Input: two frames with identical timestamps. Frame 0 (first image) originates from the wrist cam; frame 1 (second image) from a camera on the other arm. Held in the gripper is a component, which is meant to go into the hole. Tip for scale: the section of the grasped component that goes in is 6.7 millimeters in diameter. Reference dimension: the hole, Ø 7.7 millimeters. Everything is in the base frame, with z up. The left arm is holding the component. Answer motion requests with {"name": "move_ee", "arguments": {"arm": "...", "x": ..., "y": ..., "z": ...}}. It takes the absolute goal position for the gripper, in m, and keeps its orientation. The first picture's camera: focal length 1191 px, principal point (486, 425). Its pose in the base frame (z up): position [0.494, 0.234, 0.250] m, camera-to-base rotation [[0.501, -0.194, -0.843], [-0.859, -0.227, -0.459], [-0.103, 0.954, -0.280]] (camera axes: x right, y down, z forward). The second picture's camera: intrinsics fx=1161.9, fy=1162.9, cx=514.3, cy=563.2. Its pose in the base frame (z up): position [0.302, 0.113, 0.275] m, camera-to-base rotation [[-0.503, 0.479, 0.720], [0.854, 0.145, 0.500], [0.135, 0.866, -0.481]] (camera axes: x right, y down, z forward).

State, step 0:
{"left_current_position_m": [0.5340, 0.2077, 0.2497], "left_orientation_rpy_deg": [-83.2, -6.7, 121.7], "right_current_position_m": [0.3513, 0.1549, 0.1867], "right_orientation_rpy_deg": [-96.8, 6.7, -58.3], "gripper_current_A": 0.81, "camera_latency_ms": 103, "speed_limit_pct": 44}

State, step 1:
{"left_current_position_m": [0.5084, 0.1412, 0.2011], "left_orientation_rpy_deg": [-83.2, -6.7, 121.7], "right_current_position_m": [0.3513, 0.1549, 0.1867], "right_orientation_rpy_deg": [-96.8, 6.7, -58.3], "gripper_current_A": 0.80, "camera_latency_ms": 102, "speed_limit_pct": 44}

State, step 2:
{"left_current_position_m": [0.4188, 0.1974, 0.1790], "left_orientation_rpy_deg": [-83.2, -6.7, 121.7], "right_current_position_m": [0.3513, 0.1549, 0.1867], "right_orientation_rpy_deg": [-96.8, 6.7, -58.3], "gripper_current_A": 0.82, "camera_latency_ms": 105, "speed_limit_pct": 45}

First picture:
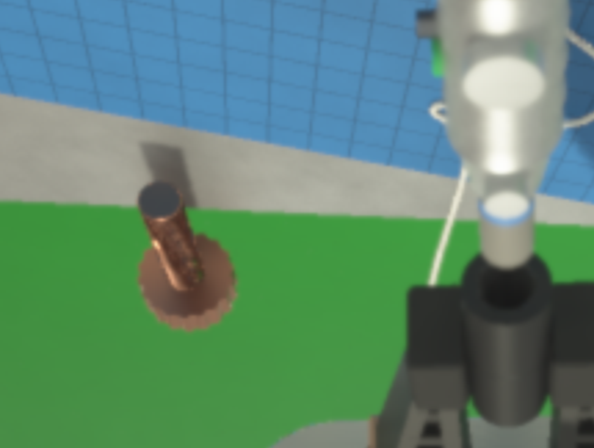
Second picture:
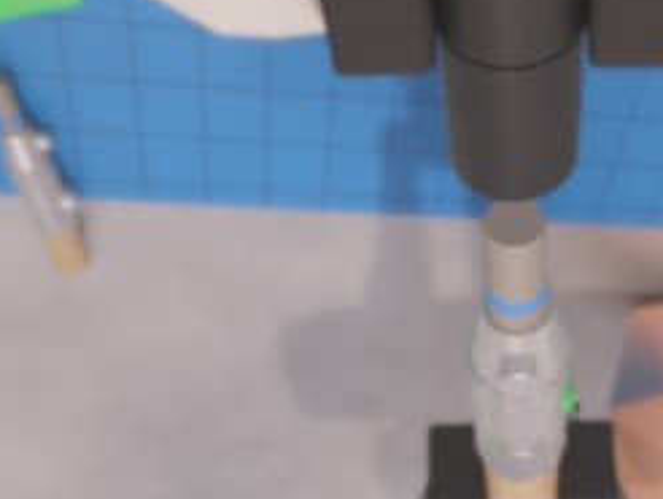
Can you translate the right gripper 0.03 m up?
{"name": "move_ee", "arguments": {"arm": "right", "x": 0.3513, "y": 0.1549, "z": 0.2167}}
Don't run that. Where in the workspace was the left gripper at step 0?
[0.5340, 0.2077, 0.2497]
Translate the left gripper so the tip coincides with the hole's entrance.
{"name": "move_ee", "arguments": {"arm": "left", "x": 0.4100, "y": 0.1921, "z": 0.1799}}
